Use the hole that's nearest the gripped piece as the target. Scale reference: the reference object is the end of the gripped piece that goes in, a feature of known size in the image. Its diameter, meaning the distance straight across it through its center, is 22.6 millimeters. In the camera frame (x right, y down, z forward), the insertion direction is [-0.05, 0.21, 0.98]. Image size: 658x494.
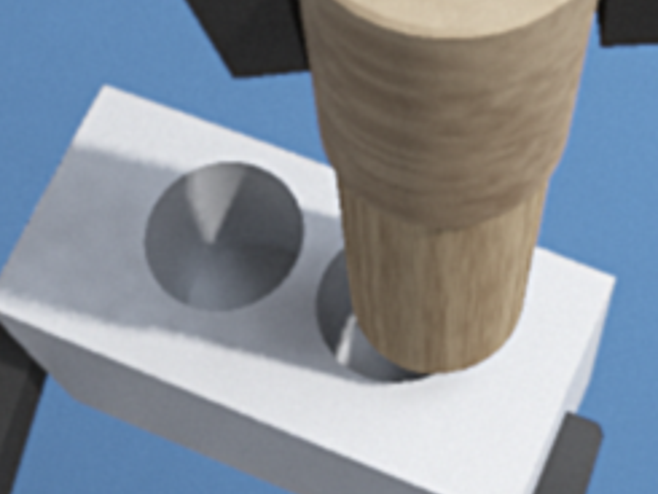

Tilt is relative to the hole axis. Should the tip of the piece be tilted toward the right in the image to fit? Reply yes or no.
yes
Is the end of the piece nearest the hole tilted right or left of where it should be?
left
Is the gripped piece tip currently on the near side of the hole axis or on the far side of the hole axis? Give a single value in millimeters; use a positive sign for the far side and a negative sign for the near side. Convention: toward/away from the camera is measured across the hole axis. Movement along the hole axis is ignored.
-4
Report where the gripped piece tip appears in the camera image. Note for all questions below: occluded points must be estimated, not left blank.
[438, 296]
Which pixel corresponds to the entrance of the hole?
[399, 303]
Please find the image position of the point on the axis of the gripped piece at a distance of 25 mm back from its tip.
[440, 220]
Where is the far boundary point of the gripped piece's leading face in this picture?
[430, 231]
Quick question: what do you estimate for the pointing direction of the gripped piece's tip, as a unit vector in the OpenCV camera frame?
[-0.09, 0.21, 0.97]
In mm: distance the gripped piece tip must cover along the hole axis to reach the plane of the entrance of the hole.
11 mm
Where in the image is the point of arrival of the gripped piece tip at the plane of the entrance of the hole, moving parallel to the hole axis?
[440, 323]
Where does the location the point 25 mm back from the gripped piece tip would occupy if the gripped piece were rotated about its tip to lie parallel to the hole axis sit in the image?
[432, 221]
